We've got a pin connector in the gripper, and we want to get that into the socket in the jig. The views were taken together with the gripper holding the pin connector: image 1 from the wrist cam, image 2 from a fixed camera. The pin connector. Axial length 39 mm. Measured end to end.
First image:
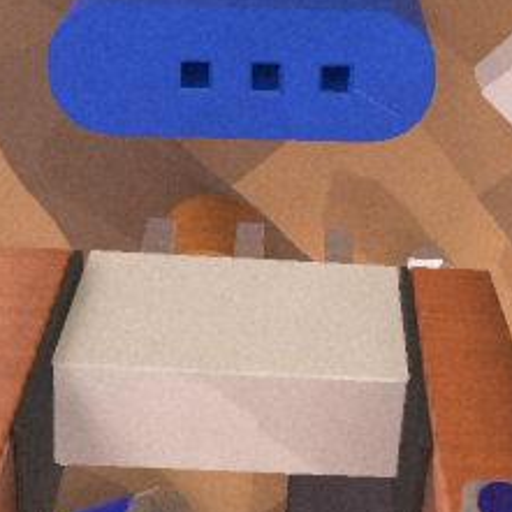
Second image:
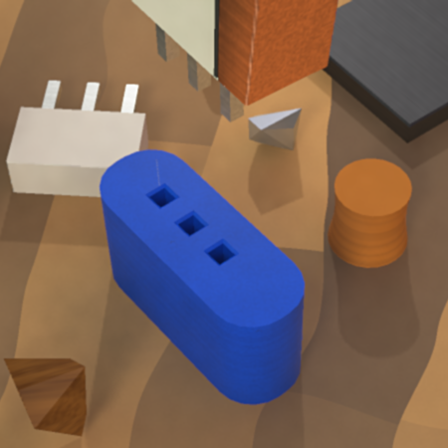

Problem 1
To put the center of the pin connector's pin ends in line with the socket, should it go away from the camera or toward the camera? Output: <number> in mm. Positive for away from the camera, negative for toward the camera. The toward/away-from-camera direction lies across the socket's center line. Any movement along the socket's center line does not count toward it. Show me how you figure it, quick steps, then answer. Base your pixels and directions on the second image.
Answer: The second image: leading end at (199, 83), socket at (191, 223)
The first image: leading end at (250, 234), socket at (265, 78)
Let g be the gap along the axis, d the offset away from the second image's camera, and s the offset to the right in the second image
s ≈ 4.0 mm
In the second image it looks 30.9 mm out along the axis: 0.65 g + 0.76 d - 0.01 s = 30.9
In the first image it looks 0.4 mm across the axis (right is positive): 0.86 d - 0.51 s = 0.4
Solving: g = 44.3 mm, d = 2.8 mm
So: -2.8
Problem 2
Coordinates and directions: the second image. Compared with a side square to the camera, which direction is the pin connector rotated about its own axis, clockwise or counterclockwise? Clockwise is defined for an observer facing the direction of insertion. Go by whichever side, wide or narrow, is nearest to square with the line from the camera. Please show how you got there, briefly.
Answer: Across its leading end, its midline runs from (193, 87) to (206, 80)
Square to the camera, that would run from (191, 84) to (207, 83)
So it's rolled about 34° counterclockwise
So: counterclockwise
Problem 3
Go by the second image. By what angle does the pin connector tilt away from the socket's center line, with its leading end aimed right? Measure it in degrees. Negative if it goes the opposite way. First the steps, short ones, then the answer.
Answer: Leading end at (199, 83)
20 mm back along its center line: (196, 13)
If it were straight, that would be at (196, 13)
The difference has a component of 0.5 px right
At about 4.76 px/mm, that's 0.5 / 4.76 = 0.1 mm
Its back end leans asin(0.1 / 20) = 0° that way
So: 0
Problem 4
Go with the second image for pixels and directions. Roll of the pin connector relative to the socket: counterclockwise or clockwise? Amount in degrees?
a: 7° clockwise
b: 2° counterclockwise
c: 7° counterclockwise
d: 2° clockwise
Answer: d
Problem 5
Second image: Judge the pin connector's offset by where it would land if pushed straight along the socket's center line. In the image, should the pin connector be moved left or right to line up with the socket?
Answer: Left
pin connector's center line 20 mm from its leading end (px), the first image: (240, 319)
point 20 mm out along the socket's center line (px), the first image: (259, 127)
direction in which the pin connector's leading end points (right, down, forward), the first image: [-0.04, -0.36, 0.93]
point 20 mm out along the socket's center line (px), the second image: (187, 168)
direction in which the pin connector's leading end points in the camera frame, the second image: [0.00, 0.59, 0.80]
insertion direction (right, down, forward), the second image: [0.01, 0.60, 0.80]
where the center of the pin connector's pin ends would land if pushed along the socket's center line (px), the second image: (206, 214)
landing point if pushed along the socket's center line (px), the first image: (264, 104)
